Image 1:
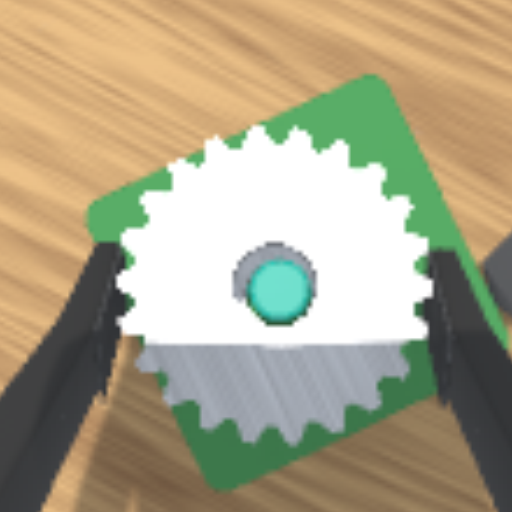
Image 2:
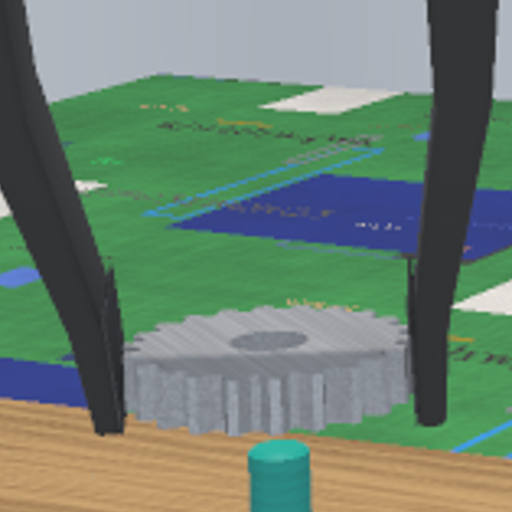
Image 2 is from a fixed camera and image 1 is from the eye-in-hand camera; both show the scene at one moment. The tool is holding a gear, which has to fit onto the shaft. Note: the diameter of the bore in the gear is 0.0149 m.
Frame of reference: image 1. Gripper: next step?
It's lined up and straight, so slide it straight on.
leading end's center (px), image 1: (274, 287)
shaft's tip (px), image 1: (280, 289)
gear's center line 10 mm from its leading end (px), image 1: (274, 285)
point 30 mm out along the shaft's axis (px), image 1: (281, 283)
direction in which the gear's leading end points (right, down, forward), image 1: [0.00, 0.13, 0.99]
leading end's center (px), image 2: (271, 395)
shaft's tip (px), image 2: (278, 446)
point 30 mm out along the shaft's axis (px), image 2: (272, 289)
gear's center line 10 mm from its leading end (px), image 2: (269, 342)
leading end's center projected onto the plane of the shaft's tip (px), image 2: (273, 446)
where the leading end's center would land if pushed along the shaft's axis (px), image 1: (274, 289)
